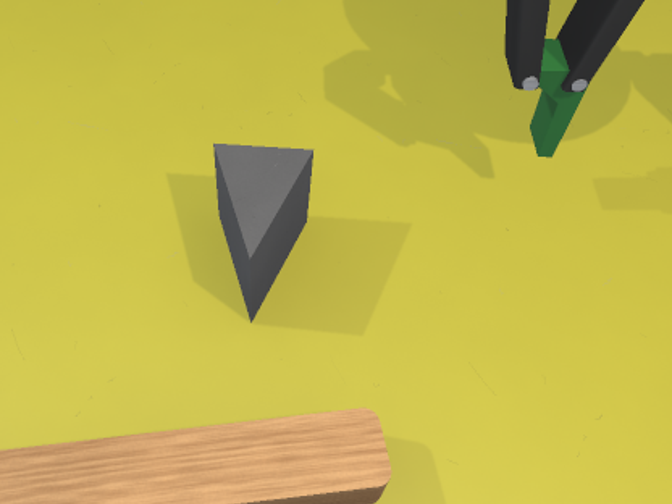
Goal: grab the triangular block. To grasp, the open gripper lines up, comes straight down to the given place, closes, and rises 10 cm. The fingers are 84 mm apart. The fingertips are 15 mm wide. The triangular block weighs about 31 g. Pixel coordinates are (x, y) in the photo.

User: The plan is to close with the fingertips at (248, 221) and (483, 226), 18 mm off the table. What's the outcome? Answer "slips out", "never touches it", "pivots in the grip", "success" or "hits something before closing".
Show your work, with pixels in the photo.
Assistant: Way in: a finger hits the triangular block at (232, 198).
Answer: hits something before closing
